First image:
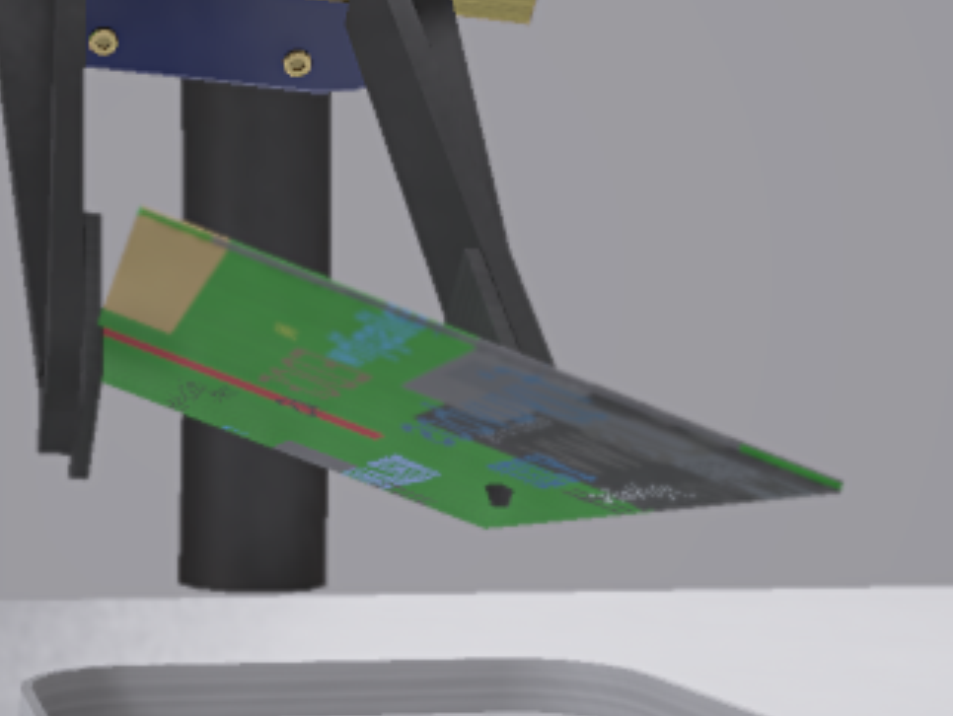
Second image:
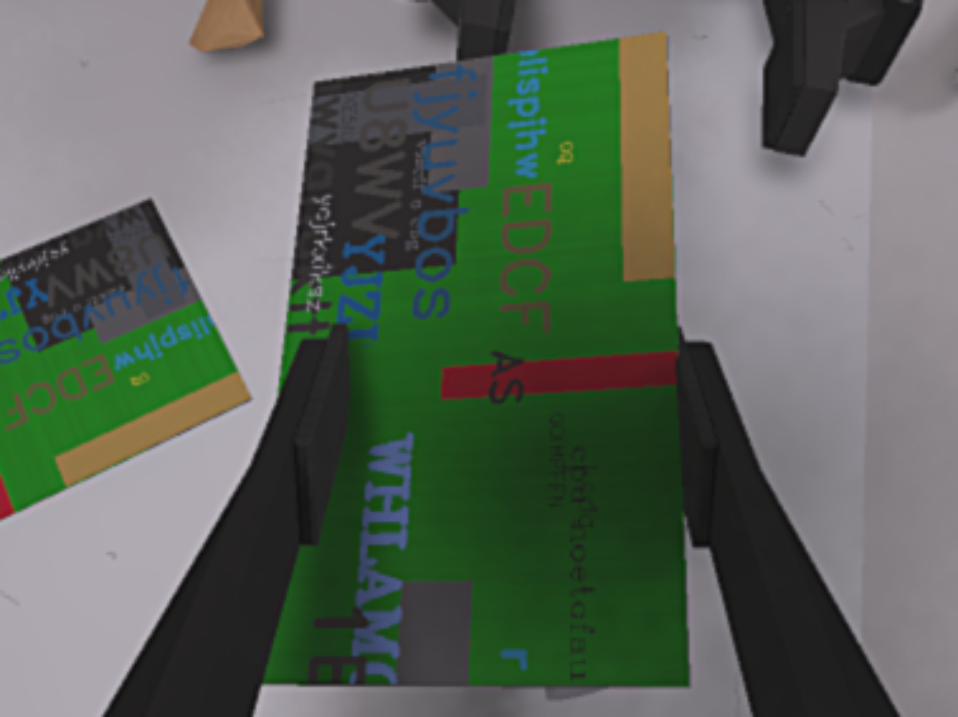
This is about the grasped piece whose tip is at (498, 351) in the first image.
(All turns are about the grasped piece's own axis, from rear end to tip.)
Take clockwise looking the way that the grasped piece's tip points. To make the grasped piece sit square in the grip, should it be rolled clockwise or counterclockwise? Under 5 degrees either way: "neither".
clockwise

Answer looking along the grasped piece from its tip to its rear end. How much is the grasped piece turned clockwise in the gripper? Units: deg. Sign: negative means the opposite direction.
17

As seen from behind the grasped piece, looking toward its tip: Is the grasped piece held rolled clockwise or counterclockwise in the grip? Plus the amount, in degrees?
17 degrees counterclockwise
